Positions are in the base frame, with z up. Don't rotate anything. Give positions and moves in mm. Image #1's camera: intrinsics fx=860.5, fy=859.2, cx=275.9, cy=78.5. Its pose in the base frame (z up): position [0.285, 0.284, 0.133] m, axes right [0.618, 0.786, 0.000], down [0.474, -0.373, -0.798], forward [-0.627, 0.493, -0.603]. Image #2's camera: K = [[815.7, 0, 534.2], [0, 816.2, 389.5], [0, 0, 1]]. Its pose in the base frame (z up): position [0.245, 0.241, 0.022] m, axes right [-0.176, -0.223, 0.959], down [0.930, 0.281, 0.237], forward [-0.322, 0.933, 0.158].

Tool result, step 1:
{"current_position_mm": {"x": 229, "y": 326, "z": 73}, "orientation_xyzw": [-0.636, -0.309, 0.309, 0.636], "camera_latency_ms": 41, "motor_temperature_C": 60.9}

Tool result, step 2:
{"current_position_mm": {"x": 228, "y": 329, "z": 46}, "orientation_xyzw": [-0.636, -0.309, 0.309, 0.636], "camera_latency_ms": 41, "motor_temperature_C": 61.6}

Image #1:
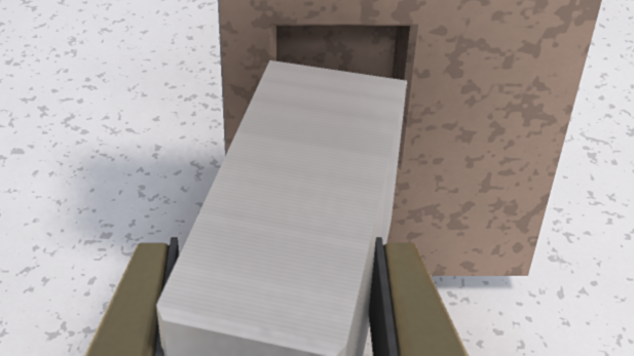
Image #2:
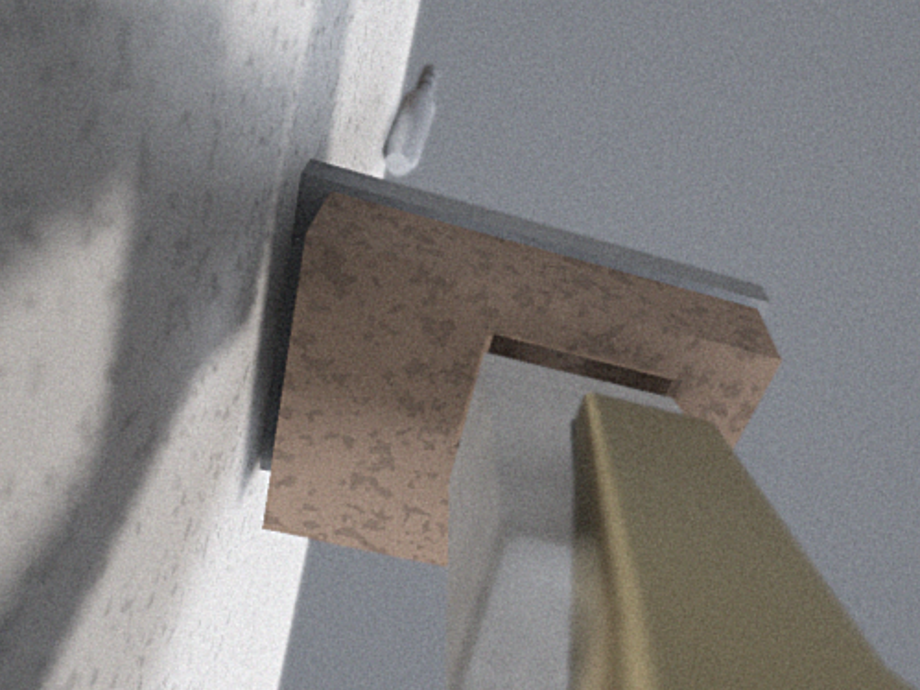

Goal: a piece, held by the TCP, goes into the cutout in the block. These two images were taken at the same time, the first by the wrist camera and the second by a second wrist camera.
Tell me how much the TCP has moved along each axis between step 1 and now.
{"x": -1, "y": 3, "z": -27}
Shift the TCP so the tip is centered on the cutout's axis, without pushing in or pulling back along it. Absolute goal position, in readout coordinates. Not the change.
{"x": 229, "y": 330, "z": 47}
